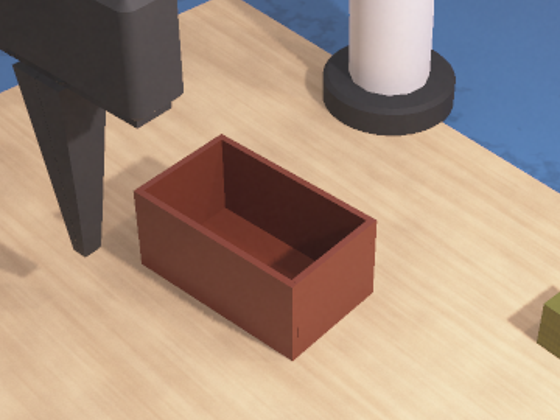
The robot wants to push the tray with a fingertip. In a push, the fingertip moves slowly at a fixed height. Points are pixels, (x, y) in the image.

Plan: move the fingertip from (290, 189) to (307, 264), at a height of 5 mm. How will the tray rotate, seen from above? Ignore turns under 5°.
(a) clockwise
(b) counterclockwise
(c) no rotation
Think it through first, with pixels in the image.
In the image, it goes mostly down.
The center of mass is at (255, 249). Projected to the push's height, it's at (256, 271).
The push's line passes right of the center of mass.
Pushing down, right of the center of mass, turns it clockwise.
Answer: a
